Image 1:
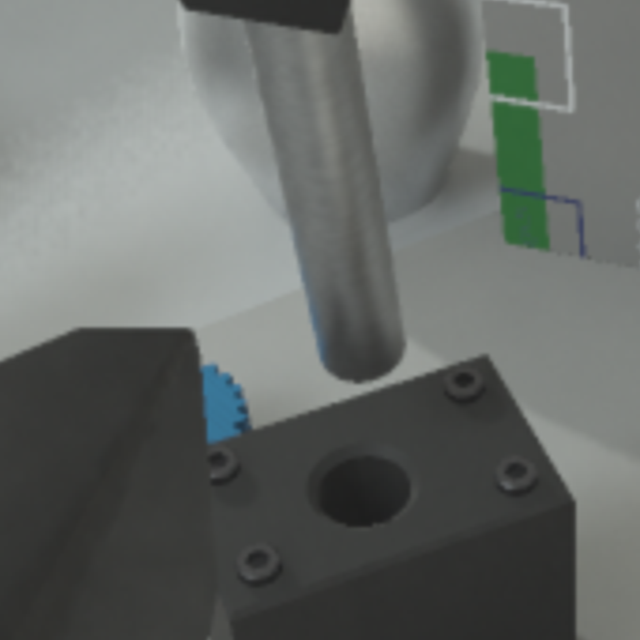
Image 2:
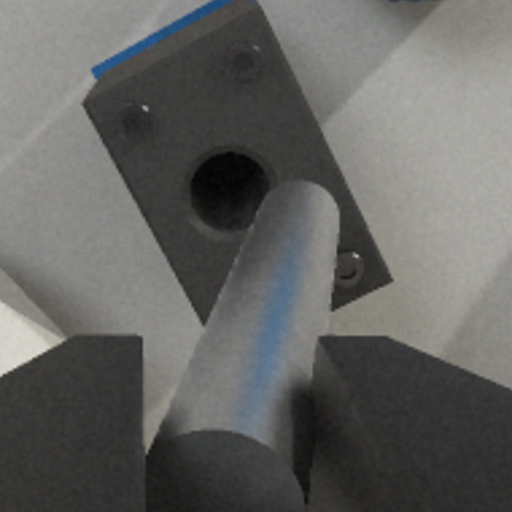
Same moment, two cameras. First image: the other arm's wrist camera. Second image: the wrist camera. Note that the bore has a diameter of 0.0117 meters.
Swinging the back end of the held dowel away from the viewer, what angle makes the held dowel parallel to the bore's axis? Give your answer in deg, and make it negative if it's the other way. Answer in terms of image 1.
9

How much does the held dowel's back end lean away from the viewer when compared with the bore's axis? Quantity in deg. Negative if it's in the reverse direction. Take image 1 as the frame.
-9

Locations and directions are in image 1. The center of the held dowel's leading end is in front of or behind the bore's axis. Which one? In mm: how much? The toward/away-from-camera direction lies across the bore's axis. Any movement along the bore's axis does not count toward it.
Behind, 7.8 mm

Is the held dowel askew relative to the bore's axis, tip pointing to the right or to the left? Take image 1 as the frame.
Right

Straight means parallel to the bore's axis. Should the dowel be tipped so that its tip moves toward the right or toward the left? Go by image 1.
Its tip should move toward the left.

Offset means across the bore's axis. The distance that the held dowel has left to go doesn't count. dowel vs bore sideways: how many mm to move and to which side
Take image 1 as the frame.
2.0 mm, left
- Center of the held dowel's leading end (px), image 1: [362, 347]
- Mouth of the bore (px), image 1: [363, 484]
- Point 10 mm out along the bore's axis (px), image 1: [356, 429]
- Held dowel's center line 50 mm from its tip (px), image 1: [304, 53]
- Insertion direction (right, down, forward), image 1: [0.03, 0.73, 0.68]
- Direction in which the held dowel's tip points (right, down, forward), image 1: [0.05, 0.61, 0.79]
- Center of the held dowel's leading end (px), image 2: [298, 221]
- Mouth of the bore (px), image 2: [230, 194]
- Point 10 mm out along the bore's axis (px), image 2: [233, 209]
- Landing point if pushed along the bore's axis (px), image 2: [286, 195]
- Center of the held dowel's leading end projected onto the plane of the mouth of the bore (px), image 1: [373, 436]
